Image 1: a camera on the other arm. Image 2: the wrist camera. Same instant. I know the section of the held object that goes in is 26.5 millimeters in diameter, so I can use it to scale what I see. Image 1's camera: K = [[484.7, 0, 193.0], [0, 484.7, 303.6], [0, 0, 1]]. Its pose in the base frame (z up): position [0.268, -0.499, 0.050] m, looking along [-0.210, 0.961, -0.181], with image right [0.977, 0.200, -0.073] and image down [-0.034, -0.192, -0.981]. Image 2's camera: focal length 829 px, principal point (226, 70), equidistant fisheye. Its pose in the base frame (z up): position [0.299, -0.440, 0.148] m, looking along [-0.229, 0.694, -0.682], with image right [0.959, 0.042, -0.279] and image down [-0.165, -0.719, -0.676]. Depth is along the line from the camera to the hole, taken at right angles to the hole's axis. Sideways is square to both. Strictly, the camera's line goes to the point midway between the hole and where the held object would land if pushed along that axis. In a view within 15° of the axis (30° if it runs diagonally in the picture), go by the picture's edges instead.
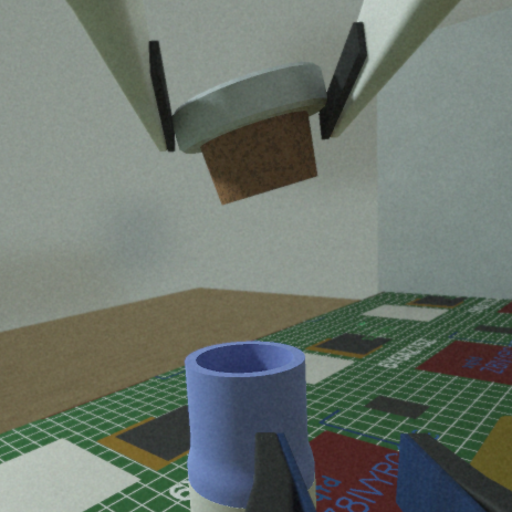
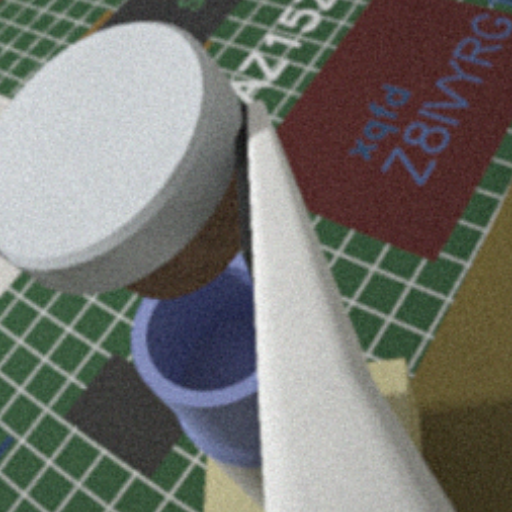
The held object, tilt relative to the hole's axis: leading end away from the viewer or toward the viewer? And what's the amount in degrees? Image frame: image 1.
2 deg away
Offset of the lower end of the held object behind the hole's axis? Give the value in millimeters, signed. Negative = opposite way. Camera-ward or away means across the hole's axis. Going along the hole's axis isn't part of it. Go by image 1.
-7
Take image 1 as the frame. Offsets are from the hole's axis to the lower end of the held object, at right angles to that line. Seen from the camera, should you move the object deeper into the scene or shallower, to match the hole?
Deeper
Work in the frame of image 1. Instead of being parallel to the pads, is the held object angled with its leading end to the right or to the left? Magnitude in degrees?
13 deg right
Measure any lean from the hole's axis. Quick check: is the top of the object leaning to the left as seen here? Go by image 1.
Yes.
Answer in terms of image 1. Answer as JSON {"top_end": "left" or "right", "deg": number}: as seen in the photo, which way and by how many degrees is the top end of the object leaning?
{"top_end": "left", "deg": 12}
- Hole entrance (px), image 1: (244, 357)
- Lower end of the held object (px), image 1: (268, 191)
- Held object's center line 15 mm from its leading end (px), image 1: (253, 130)
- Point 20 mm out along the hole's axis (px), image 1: (240, 287)
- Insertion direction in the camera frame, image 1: [0.07, 0.98, 0.18]
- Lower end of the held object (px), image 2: (180, 222)
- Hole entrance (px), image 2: (212, 326)
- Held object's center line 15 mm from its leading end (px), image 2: (121, 169)
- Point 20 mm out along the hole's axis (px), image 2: (178, 277)
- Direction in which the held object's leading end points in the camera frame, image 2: [0.48, 0.59, 0.65]
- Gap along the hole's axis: 45 mm
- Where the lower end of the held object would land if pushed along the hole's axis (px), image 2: (257, 351)
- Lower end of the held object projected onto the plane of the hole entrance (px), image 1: (276, 363)
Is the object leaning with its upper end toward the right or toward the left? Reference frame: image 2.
Its upper end is leaning toward the left.
